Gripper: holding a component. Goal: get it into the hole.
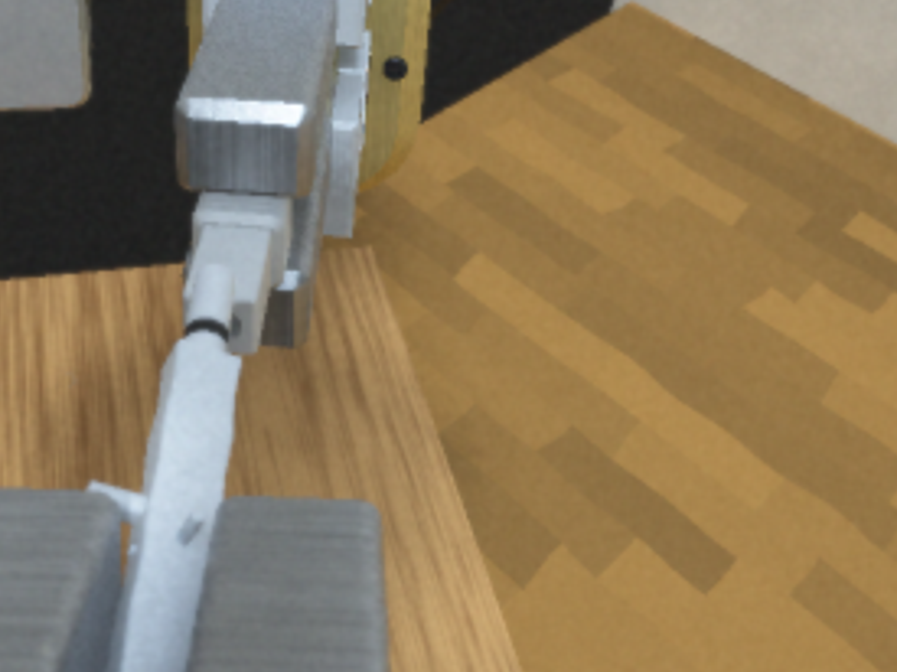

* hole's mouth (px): (219, 326)
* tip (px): (215, 278)
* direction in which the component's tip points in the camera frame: [0.01, -0.59, 0.81]
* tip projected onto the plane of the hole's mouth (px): (217, 270)
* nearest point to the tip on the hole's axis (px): (217, 334)
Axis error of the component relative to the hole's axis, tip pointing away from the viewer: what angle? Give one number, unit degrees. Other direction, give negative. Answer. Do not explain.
-5
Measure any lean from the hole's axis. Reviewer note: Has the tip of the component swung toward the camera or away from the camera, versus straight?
The tip has swung 5° toward the camera.
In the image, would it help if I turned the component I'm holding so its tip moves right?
Yes
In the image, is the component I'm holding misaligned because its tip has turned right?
No
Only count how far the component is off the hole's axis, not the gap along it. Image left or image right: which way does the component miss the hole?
Image left
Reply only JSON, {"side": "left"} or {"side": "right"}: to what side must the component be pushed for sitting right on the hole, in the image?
{"side": "right"}
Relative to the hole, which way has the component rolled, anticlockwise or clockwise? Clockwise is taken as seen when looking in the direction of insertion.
clockwise
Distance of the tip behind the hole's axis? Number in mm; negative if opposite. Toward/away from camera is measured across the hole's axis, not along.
-7.8
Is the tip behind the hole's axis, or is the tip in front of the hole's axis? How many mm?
in front, 7.8 mm
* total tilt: 7 deg
